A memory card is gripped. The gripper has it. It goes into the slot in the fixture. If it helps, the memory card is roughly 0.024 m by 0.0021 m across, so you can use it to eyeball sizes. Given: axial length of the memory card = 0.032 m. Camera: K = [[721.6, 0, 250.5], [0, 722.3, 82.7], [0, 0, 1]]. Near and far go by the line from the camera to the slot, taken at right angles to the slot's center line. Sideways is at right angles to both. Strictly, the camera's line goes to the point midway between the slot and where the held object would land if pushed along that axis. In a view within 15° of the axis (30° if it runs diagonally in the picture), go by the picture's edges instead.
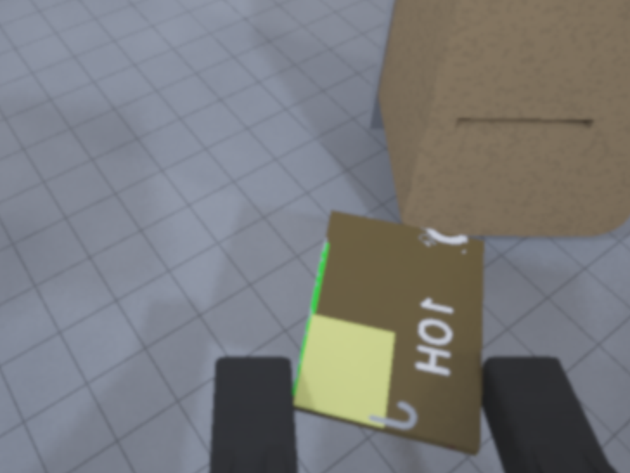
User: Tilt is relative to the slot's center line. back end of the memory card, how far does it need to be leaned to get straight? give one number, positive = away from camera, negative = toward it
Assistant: +5°
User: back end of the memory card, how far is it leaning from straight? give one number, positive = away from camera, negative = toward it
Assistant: -5°
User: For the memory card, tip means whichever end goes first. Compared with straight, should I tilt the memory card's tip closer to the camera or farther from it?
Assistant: Closer to the camera.
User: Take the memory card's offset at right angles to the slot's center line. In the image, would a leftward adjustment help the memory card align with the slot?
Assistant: No
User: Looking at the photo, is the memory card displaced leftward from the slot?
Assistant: Yes
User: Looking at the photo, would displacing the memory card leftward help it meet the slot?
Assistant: No
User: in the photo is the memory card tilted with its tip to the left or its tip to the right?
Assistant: right
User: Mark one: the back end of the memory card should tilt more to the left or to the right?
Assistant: right
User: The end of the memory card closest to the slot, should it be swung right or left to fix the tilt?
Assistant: It should be swung left.
